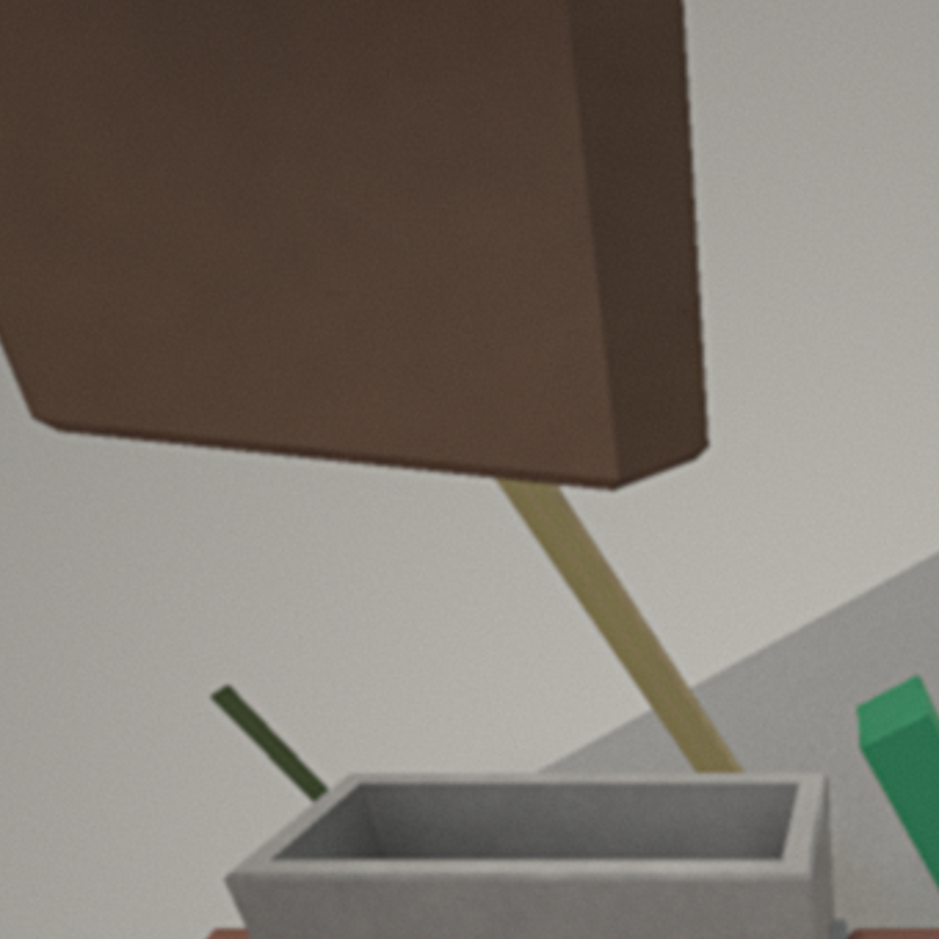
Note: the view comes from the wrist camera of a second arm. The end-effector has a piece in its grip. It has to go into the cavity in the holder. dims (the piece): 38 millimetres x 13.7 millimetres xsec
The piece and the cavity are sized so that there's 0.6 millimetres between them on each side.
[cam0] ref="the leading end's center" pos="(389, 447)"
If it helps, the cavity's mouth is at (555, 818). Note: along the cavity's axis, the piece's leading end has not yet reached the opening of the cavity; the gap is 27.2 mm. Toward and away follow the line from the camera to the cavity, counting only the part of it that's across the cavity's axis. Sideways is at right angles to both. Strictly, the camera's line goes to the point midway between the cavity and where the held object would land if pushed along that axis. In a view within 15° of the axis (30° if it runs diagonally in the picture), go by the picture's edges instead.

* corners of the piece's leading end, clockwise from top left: (59, 432), (213, 412), (695, 460), (613, 491)
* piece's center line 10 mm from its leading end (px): (343, 250)
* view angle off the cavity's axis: 67°
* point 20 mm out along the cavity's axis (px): (496, 558)
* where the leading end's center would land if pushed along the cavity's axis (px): (493, 832)
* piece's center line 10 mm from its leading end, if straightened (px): (336, 250)
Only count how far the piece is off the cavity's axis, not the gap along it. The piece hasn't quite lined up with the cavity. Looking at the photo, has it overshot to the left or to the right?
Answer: It has overshot to the left.
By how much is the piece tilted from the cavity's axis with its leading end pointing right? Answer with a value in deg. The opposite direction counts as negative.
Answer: -2
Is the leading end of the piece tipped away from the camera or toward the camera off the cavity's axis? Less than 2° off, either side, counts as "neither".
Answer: away
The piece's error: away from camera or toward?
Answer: Toward the camera.
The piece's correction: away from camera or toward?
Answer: Away from the camera.
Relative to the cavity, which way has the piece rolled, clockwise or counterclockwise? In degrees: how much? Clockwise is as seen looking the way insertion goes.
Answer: 12° clockwise
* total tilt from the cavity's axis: 4°
